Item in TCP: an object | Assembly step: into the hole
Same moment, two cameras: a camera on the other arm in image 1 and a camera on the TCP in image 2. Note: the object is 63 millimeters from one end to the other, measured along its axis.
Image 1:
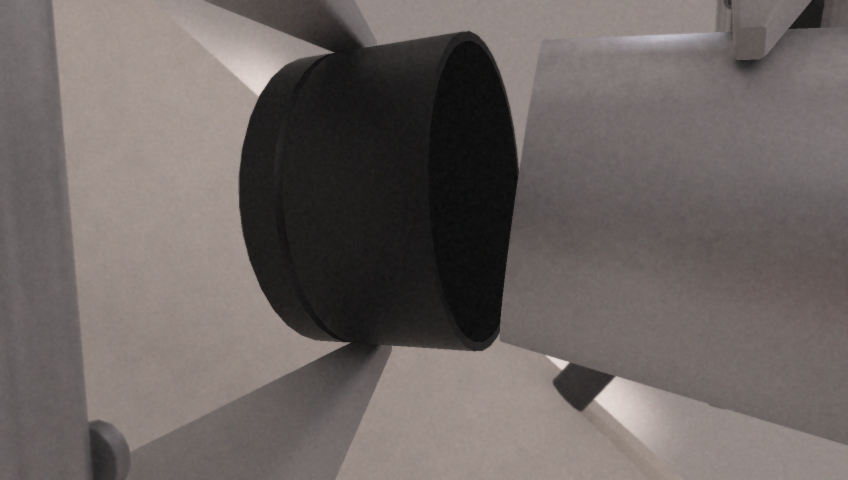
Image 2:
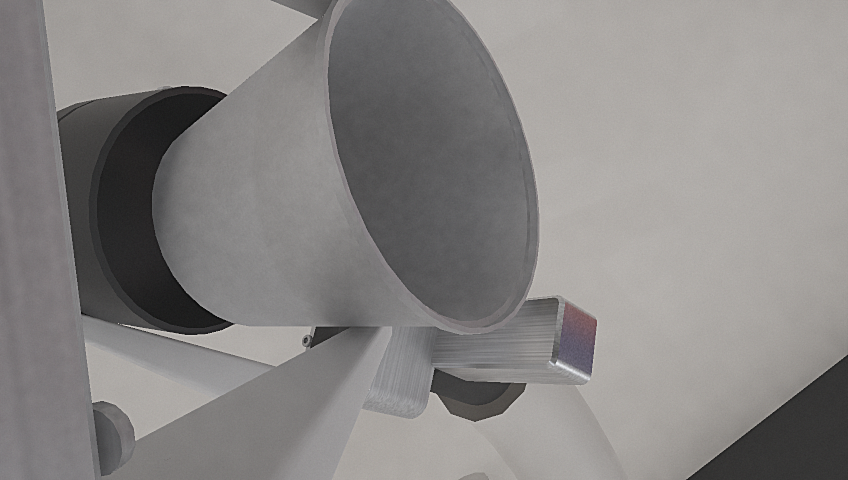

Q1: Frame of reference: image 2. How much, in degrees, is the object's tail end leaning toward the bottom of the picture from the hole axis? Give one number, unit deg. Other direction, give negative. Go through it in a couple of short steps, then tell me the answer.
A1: Leading end at (254, 220)
50 mm back along its center line: (405, 167)
If it were straight, that would be at (423, 223)
The difference has a component of 54.8 px toward the top of the picture
At about 4.71 px/mm, that's 54.8 / 4.71 = 11.6 mm
Its tail end leans asin(11.6 / 50) = 13° that way, so its leading end points toward the bottom of the picture
=> -13

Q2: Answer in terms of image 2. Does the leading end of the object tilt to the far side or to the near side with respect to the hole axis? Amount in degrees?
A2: 6° to the far side

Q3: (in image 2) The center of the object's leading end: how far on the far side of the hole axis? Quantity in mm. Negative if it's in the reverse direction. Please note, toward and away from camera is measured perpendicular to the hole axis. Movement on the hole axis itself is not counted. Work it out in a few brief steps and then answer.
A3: Image 2: leading end at (254, 220), hole at (210, 211)
Image 1: leading end at (522, 194), hole at (484, 193)
Let g be the gap along the axis, d the offset away from image 2's camera, and s the offset downward in image 2
s ≈ 2.1 mm
In image 2 it looks 10.6 mm out along the axis: 0.65 g + 0.76 d - 0.01 s = 10.6
In image 1 it looks 7.1 mm out along the axis: 0.96 g - 0.26 d - 0.11 s = 7.1
Solving: g = 9.3 mm, d = 6.0 mm
=> 6.0
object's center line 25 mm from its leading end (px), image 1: (663, 212)
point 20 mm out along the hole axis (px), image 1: (585, 189)
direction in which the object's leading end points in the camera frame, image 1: [-0.97, -0.14, 0.20]
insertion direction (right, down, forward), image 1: [-0.92, 0.02, 0.39]
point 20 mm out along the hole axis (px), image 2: (268, 212)
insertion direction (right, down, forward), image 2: [-0.87, -0.02, 0.49]
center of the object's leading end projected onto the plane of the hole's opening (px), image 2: (229, 219)
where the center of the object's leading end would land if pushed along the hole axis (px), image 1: (474, 196)

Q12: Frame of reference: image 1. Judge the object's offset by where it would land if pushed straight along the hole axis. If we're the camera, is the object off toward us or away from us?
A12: toward us
